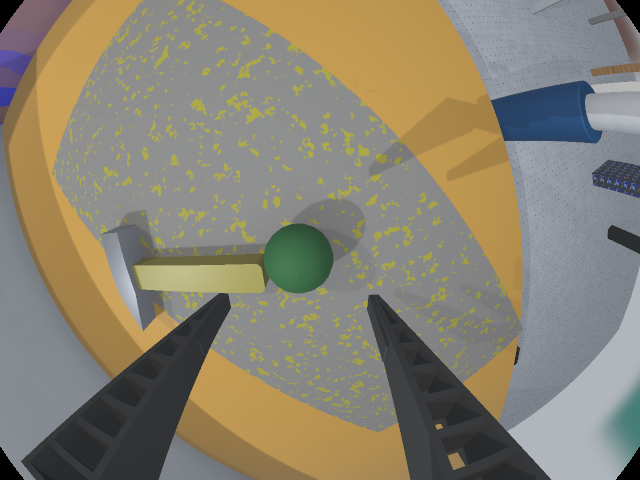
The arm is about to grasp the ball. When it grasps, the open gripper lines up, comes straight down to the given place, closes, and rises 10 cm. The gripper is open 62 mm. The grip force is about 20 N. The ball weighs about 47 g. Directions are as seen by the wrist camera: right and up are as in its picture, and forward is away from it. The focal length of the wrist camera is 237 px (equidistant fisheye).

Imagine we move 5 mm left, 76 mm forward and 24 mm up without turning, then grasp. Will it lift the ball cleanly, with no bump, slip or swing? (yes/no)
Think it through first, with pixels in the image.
Open fingertips: [259, 244] and [341, 244]
Their height above the table: 27 mm
Way in: clear.
The fingers overlap it by 25 mm from their tips.
Width at the pads: 50 mm
Once gripped, the pads press on it about 20° from head-on.
Weight: about 47 g
Center of mass: [298, 258], 11 mm horizontally from the middle of where it's gripped
The pads can hold that.
Answer: yes
